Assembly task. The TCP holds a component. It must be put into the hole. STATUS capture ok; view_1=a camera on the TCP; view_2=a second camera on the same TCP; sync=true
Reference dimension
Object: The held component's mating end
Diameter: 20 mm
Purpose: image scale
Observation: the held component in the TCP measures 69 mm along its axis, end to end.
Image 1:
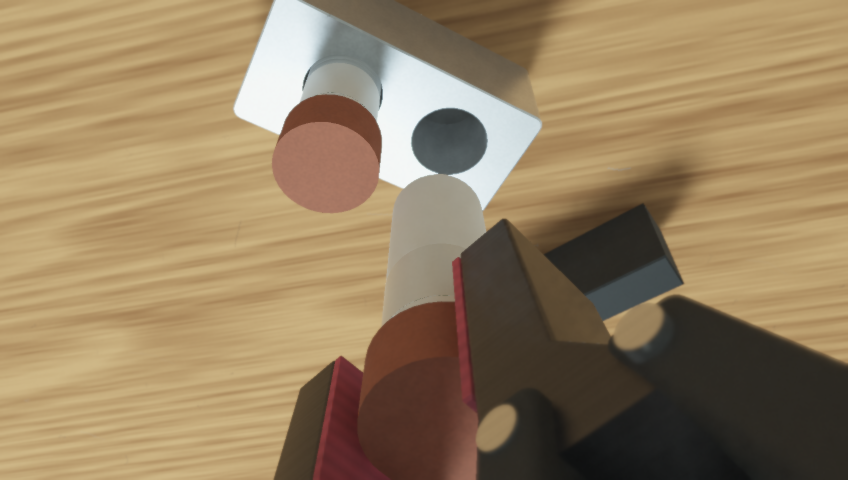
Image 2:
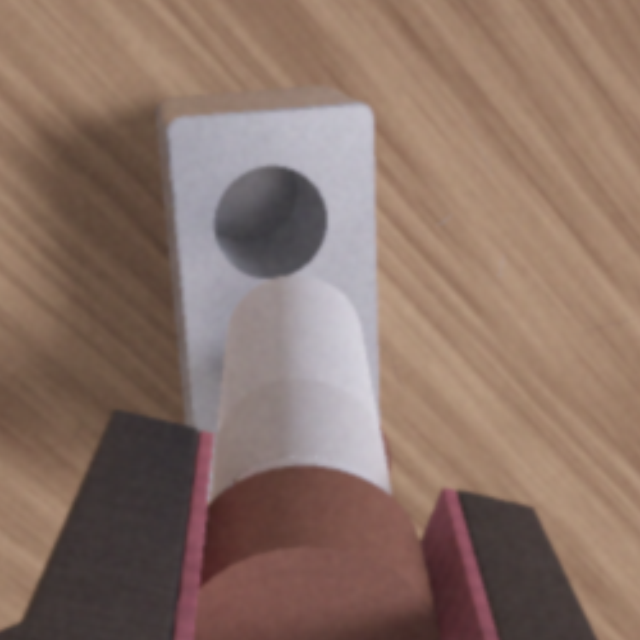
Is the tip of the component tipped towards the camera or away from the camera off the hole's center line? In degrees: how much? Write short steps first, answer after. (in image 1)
Tip at (437, 213)
50 mm back along its center line: (443, 346)
If it were straight, that would be at (440, 390)
The difference has a component of 39.8 px towards the camera
At about 4.13 px/mm, that's 39.8 / 4.13 = 9.6 mm
Its tail end leans asin(9.6 / 50) = 11° that way, so its tip points away from the camera
Answer: away, 11°
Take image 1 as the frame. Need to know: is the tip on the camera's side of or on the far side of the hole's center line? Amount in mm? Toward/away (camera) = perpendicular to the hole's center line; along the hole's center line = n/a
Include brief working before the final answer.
Image 1: tip at (437, 213), hole at (449, 142)
Image 2: tip at (293, 335), hole at (271, 223)
Let g be the gap along the axis, d the offset away from image 1's camera, and s the offset to the right in image 1
s ≈ -3.5 mm
In image 1 it looks 15.7 mm out along the axis: 0.5 g + 0.87 d + 0.02 s = 15.7
In image 2 it looks -7.3 mm across the axis (right is positive): 1.0 d + 0.04 s = -7.3
Solving: g = 44.0 mm, d = -7.2 mm
Answer: camera's side, 7.2 mm
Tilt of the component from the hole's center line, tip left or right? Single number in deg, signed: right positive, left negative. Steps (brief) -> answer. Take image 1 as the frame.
Tip at (437, 213)
50 mm back along its center line: (443, 346)
If it were straight, that would be at (440, 390)
The difference has a component of 4.2 px right
At about 6.17 px/mm, that's 4.2 / 6.17 = 0.7 mm
Its tail end leans asin(0.7 / 50) = 1° that way, so its tip points left
Answer: -1
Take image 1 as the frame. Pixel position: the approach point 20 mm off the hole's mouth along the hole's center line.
(451, 181)
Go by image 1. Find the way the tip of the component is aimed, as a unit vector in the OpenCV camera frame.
[0.00, -0.45, 0.89]
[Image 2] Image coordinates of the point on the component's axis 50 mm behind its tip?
(301, 532)
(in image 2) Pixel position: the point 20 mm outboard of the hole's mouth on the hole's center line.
(291, 250)
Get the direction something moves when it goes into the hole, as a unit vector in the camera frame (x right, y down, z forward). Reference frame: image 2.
[-0.17, -0.36, 0.92]
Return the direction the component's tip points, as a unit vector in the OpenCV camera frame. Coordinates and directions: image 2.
[0.00, -0.45, 0.89]
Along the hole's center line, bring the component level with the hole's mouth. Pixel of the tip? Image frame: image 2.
(250, 260)
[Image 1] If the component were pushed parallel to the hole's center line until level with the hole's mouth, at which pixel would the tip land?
(435, 120)
